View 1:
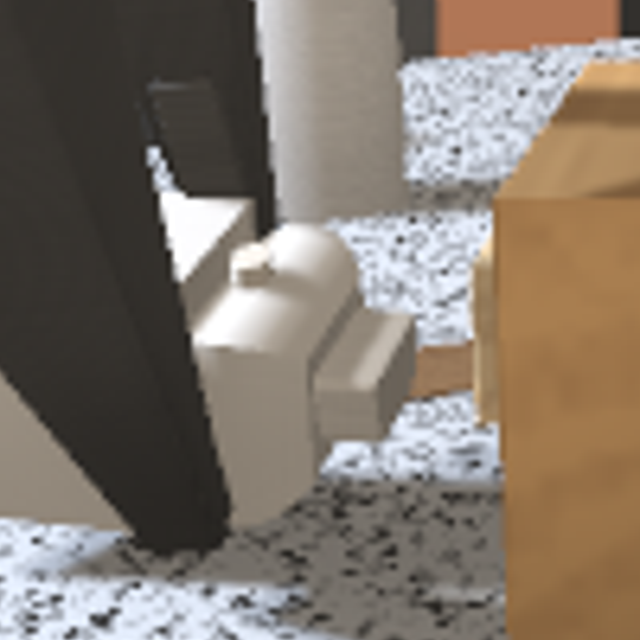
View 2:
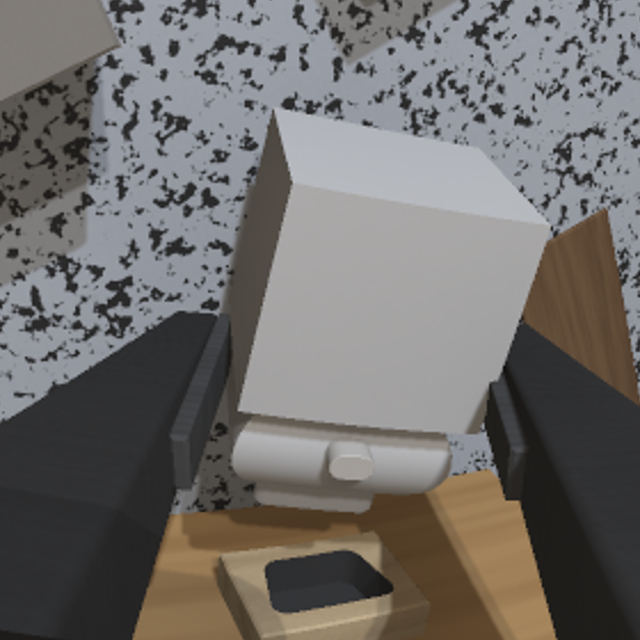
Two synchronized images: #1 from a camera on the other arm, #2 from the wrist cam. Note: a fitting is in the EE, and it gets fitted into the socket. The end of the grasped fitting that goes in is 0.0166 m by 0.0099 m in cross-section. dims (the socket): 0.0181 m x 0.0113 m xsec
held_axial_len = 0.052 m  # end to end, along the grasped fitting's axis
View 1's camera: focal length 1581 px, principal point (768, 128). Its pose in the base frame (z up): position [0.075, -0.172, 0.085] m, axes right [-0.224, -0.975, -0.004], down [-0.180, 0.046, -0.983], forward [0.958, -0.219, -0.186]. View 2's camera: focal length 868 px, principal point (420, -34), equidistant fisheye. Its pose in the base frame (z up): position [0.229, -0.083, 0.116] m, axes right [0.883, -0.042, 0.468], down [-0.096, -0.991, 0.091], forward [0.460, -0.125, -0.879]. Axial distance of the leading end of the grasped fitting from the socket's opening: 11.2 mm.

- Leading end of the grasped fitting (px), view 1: (397, 382)
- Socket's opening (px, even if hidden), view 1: (490, 312)
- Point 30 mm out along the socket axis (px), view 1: (231, 314)
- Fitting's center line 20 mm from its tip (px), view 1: (231, 364)
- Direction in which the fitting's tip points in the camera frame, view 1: [0.99, 0.10, -0.06]
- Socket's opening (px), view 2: (323, 579)
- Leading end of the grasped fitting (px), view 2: (308, 488)
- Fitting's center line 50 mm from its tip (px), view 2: (396, 177)
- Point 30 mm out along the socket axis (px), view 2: (347, 411)
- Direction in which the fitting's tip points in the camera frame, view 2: [-0.26, 0.96, 0.06]
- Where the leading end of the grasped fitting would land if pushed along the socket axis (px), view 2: (301, 544)
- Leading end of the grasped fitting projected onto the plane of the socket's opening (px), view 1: (493, 381)
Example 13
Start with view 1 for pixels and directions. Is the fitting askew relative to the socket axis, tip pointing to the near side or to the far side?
Near side
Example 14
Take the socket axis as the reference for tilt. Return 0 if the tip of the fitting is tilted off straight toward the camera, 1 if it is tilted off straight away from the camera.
0
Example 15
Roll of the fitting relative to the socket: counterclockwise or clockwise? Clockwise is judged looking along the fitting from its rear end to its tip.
Clockwise
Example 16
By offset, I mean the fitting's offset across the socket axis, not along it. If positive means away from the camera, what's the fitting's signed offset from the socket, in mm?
+3 mm
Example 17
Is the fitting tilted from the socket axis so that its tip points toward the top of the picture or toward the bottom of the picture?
Down
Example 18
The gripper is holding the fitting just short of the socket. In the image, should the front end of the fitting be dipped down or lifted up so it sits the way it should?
up
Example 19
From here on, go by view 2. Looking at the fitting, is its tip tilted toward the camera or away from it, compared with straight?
away
